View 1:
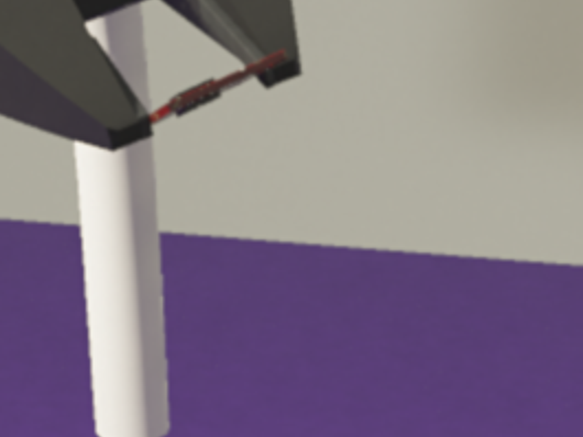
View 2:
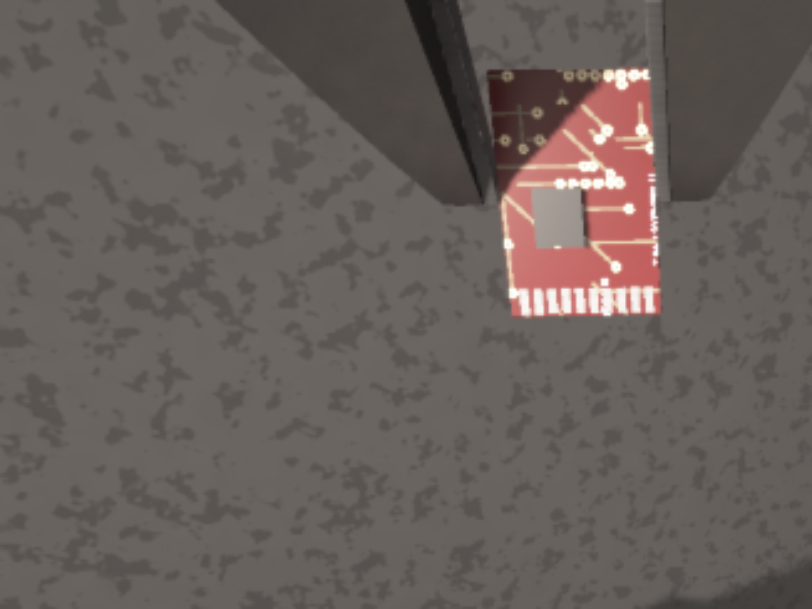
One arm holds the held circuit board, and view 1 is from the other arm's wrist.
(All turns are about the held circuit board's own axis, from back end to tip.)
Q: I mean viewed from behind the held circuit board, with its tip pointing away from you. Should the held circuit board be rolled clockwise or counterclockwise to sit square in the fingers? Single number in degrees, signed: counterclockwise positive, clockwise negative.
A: 3
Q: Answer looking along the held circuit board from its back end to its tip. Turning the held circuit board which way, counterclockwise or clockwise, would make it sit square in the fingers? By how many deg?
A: counterclockwise, 3 deg
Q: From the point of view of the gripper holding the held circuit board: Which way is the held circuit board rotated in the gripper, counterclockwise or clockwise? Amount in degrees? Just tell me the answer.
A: clockwise, 3 deg
